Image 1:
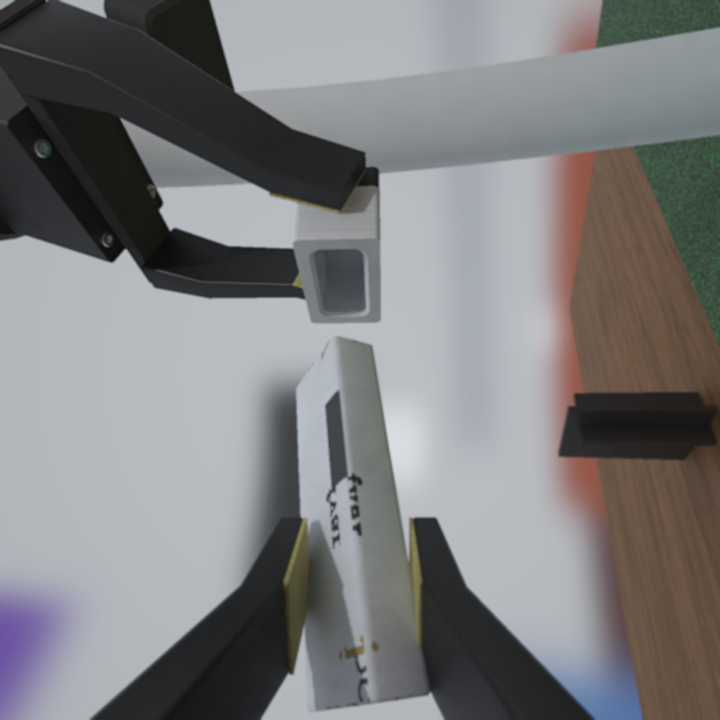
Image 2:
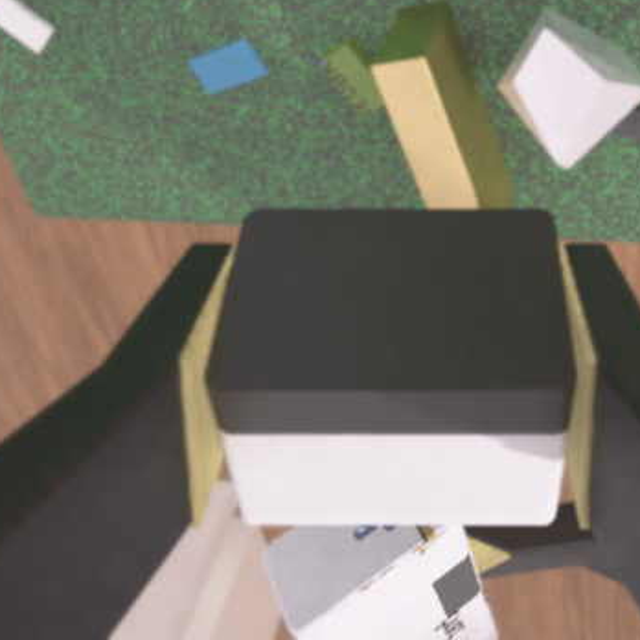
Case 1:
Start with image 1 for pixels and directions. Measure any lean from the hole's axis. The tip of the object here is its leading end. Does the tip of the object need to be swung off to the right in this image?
Yes.
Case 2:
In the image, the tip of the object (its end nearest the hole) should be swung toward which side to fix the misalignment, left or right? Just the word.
right
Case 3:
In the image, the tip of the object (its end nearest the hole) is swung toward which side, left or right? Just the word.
left
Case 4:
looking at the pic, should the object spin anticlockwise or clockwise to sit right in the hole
anticlockwise
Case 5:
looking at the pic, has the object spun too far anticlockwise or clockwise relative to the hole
clockwise
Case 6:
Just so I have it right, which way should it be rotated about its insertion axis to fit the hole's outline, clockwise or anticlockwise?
Anticlockwise
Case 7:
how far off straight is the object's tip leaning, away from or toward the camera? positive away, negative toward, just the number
+7.8°
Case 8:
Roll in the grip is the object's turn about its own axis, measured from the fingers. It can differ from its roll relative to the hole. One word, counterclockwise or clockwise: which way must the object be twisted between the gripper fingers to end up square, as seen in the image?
counterclockwise
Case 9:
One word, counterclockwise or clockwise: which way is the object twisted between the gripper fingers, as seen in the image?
clockwise
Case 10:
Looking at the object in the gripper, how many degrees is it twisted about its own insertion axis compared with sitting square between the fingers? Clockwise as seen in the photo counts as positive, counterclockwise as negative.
30.2°
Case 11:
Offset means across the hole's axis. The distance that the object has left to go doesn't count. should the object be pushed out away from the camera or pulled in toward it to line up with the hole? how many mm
pulled in toward the camera, 6.0 mm
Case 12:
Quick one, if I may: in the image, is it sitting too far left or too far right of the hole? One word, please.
left
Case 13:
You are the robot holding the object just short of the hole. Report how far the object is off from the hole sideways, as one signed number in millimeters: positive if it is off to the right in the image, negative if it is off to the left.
-1.4 mm
